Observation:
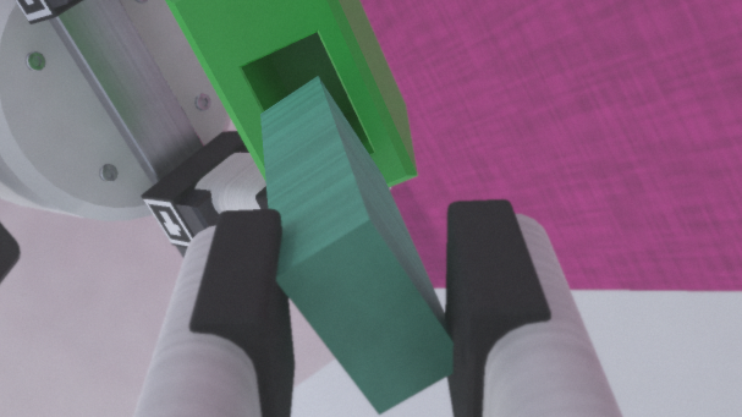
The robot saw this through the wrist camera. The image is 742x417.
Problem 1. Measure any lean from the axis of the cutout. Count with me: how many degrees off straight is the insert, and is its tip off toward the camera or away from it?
6 degrees, away from the camera.

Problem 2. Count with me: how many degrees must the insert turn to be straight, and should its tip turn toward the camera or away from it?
6 degrees, toward the camera.

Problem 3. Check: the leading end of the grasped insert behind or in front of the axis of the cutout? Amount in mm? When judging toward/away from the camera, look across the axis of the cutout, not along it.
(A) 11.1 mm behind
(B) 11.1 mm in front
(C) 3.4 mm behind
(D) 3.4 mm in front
C

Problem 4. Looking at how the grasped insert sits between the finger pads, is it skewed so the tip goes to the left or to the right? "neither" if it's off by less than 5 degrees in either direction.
Left

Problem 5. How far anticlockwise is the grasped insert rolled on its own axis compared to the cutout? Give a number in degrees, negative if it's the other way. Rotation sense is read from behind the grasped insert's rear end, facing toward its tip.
7

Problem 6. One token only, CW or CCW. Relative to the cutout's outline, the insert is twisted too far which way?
CCW

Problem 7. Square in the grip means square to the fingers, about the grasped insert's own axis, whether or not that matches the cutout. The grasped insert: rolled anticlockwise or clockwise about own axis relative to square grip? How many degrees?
Anticlockwise, 29 degrees
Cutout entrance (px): [309, 111]
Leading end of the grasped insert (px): [323, 145]
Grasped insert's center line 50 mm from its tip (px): [360, 272]
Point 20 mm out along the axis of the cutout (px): [304, 157]
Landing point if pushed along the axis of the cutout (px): [324, 130]
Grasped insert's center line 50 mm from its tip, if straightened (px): [313, 306]
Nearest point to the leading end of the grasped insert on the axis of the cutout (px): [307, 126]
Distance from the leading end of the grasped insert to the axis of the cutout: 4.5 mm
